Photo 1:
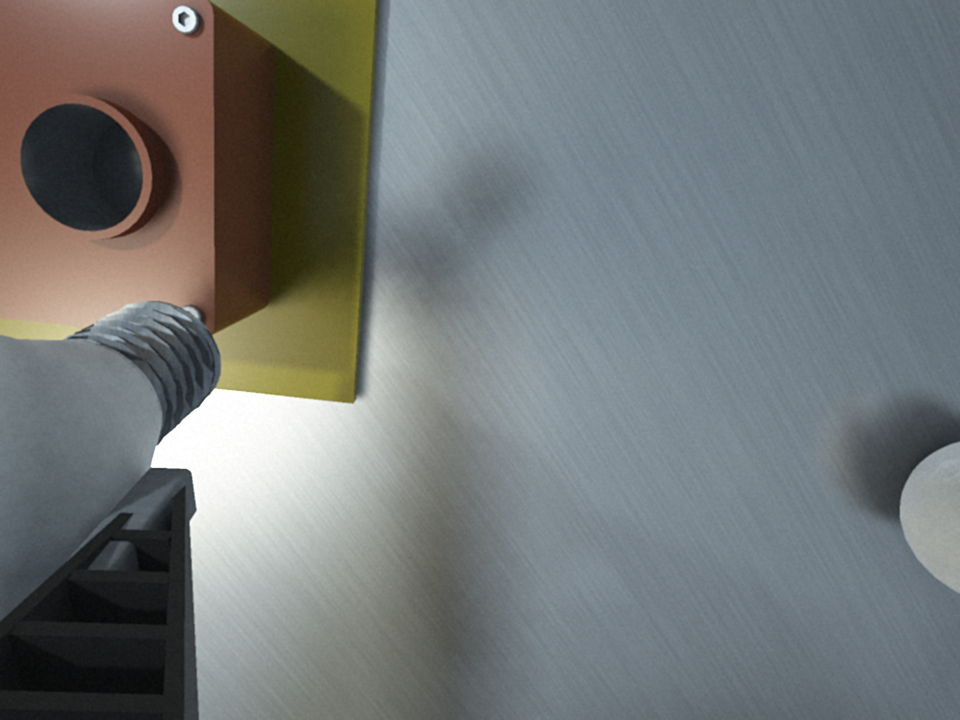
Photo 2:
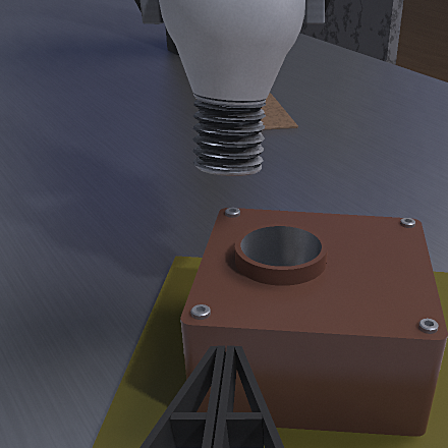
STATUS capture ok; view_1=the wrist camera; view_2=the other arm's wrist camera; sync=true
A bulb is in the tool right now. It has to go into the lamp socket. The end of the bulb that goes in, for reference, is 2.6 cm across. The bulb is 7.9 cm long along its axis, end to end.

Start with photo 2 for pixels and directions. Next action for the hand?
Swing the bulb's back end 3° left and 7° towards the camera, pivoting on its leading end. Shift the bulb 18.3 mm right and 39.4 mm towards the camera. Then guide it straight in.
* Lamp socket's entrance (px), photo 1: (81, 168)
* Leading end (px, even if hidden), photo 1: (166, 355)
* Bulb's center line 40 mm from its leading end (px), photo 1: (33, 447)
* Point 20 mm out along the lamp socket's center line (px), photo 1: (15, 165)
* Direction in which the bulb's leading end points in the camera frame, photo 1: [0.07, -0.37, 0.92]
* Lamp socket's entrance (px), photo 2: (281, 245)
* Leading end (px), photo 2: (228, 166)
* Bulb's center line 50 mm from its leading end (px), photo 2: (232, 18)
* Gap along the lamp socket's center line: 10.8 mm
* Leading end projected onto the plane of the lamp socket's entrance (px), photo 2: (228, 193)
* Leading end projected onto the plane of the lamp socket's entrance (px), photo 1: (189, 343)
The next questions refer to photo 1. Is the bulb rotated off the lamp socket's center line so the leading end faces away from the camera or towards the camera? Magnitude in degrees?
Towards, 4°
